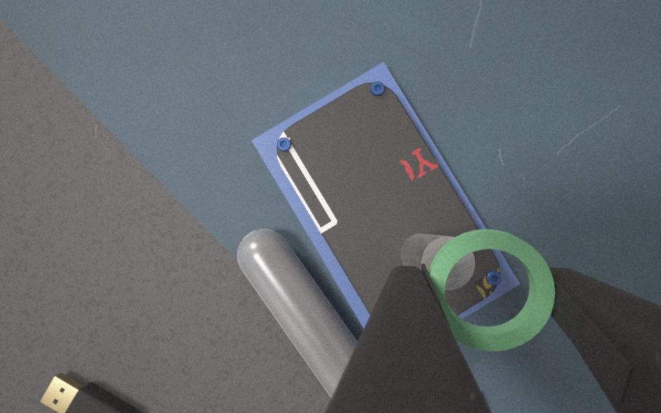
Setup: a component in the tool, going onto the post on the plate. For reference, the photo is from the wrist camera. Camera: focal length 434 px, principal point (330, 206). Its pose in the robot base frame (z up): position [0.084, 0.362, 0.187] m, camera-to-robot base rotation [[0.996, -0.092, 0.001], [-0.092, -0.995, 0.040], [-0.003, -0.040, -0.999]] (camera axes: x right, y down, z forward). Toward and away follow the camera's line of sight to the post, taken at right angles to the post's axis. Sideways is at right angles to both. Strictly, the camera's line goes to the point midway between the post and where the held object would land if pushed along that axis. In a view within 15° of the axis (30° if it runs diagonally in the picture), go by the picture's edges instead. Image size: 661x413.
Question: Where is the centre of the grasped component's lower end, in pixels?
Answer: (485, 286)
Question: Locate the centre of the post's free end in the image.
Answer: (448, 263)
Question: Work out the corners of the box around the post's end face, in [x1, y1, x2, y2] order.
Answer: [421, 236, 474, 289]
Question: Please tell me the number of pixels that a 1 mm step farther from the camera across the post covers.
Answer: 3.4
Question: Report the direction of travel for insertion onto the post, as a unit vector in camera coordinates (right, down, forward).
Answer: [0.00, 0.04, 1.00]
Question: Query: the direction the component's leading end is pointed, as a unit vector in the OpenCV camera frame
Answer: [0.17, -0.07, 0.98]
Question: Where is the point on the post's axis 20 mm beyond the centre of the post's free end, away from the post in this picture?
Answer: (469, 270)
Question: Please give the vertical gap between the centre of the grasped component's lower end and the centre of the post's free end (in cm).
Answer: 3.94 cm
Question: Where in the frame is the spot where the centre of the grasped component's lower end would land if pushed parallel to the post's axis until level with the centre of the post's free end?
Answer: (438, 267)
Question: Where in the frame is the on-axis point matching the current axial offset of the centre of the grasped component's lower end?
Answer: (499, 280)
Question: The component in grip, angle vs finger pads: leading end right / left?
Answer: right
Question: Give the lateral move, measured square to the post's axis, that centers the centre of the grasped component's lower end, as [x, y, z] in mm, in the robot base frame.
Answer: [2.9, 1.0, 0.0]
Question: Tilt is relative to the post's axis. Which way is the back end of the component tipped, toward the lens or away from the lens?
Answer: Toward the lens
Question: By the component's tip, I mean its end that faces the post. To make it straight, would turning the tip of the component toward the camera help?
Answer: Yes
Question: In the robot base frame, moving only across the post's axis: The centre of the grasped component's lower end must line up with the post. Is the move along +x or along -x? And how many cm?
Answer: +x, 0.29 cm
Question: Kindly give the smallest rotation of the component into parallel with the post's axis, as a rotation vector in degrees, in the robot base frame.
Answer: [-5, 10, 0]
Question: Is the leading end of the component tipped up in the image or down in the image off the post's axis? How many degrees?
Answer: up, 9°
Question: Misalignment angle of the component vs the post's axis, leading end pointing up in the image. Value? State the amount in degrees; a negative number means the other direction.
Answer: 9
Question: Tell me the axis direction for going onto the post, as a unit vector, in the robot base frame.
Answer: [0.00, 0.00, -1.00]
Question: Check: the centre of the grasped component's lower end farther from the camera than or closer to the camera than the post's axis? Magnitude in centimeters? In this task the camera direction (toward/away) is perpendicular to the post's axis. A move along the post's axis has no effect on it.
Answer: closer, 0.22 cm
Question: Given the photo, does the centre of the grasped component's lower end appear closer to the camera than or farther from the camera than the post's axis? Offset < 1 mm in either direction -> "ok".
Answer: closer
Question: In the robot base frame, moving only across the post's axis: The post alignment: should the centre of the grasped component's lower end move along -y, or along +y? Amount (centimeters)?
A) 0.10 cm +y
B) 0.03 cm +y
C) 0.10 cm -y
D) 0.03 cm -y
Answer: A
